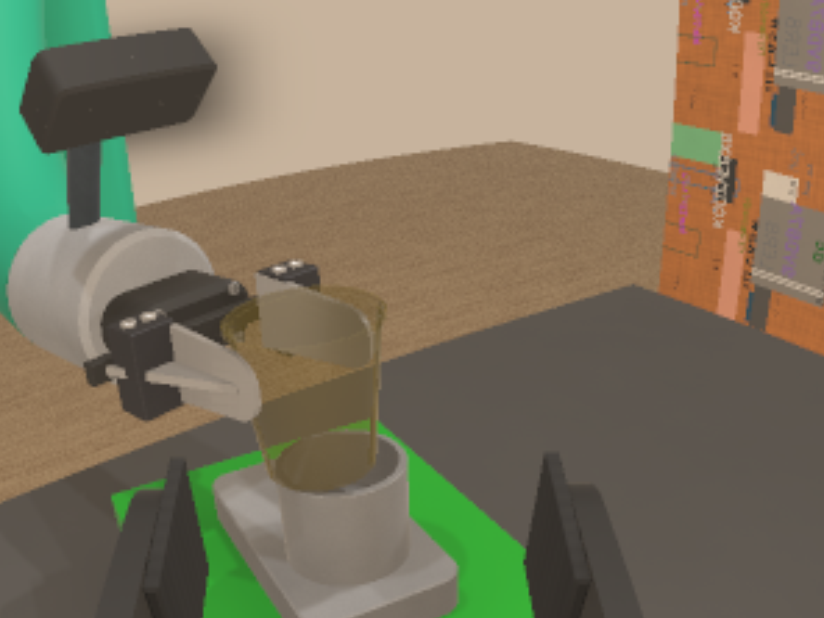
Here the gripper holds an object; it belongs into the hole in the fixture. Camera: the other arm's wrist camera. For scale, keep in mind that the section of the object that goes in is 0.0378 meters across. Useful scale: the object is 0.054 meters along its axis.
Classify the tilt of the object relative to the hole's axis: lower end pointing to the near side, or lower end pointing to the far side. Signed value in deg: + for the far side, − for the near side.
+1.3
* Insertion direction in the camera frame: [0.01, 0.83, 0.56]
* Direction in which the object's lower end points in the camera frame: [0.04, 0.81, 0.59]
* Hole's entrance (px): (340, 460)
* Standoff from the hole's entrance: 1 mm
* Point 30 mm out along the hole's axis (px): (334, 381)
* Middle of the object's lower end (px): (321, 460)
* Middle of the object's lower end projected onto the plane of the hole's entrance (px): (321, 462)
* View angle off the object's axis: 58.5 degrees
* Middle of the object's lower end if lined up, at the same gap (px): (340, 458)
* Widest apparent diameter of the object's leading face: 110 px
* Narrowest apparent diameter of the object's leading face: 58 px
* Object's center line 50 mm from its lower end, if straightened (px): (309, 323)
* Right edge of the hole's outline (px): (399, 455)
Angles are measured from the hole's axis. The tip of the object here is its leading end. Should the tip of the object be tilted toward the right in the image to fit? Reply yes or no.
no
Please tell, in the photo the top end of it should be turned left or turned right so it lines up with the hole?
right
